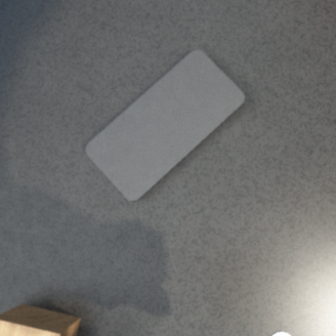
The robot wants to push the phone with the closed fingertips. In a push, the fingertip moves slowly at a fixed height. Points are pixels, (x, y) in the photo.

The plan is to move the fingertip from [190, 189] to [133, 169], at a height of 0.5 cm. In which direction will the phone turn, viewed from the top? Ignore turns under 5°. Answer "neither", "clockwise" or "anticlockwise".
clockwise
